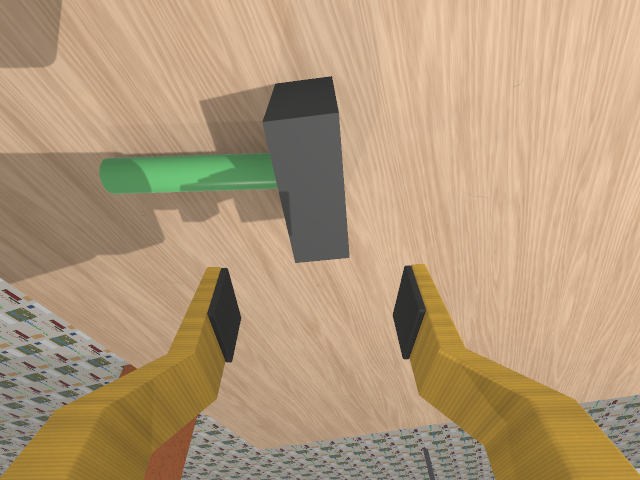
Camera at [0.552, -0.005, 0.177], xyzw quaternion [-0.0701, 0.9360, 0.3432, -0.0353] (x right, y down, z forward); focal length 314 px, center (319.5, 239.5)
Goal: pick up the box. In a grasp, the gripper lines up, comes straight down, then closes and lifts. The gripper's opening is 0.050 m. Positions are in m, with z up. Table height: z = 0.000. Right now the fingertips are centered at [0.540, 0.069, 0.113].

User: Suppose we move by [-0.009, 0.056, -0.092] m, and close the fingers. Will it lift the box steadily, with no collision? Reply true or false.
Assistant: false
